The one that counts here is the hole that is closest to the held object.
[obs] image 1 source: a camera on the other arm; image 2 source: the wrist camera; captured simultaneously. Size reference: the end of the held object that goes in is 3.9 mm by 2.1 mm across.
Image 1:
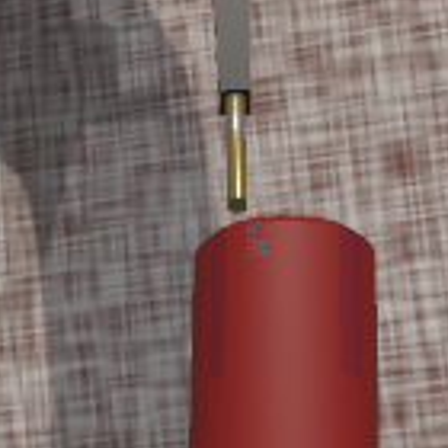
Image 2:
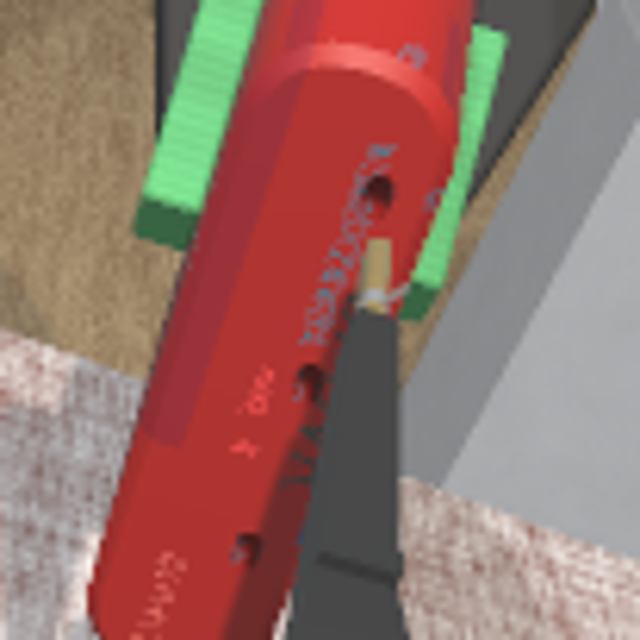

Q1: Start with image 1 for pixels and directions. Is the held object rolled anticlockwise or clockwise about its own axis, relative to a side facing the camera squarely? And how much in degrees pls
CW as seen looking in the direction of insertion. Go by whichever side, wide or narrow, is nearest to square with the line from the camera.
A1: Hard to tell from this view: somewhere between 26 degrees clockwise and 17 degrees anticlockwise. I'd look again from closer, or from another side.
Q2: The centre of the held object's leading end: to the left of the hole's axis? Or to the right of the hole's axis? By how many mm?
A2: left, 1.0 mm
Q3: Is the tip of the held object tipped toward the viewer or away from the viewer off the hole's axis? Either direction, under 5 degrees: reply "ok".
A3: ok
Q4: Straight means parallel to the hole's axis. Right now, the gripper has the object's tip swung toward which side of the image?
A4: Right
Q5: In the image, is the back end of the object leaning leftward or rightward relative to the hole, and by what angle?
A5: Leftward, 2°
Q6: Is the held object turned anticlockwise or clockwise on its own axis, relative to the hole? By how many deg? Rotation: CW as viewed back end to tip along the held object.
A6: Hard to tell from this view: probably between 20 degrees clockwise and 16 degrees anticlockwise. A closer look or another angle would help.
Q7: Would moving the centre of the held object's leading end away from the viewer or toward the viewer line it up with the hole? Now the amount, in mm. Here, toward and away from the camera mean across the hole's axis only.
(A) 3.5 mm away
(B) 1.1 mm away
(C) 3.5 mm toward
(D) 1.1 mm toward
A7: D
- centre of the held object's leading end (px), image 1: (237, 205)
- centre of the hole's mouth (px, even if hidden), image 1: (245, 262)
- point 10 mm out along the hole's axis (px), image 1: (246, 179)
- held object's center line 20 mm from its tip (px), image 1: (233, 48)
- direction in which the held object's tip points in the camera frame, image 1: [0.00, 0.96, -0.28]
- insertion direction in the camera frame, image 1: [-0.03, 0.96, -0.28]
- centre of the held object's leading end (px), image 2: (376, 256)
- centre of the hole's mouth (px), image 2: (376, 198)
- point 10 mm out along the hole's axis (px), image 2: (366, 257)
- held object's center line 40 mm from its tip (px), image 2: (347, 544)
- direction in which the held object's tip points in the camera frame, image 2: [0.14, -0.62, 0.77]
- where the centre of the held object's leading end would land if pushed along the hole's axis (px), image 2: (383, 212)
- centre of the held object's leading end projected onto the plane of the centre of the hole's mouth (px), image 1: (236, 267)
